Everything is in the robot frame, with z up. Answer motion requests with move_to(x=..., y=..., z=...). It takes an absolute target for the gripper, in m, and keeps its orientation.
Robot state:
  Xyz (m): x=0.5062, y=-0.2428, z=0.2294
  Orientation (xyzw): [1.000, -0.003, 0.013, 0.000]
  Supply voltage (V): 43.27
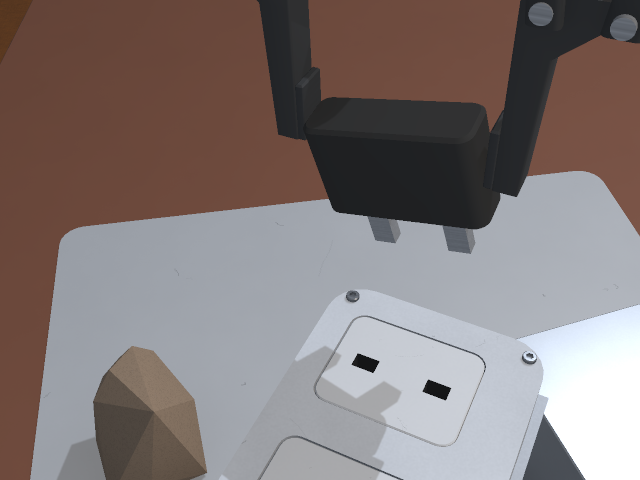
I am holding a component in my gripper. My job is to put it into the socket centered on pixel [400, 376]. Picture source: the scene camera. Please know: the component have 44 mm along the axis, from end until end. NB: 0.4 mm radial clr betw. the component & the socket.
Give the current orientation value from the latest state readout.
[1.000, -0.003, 0.013, 0.000]

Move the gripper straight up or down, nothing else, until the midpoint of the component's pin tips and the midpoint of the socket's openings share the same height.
move_to(x=0.5062, y=-0.2428, z=0.1960)

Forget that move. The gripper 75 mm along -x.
move_to(x=0.4312, y=-0.2428, z=0.2294)
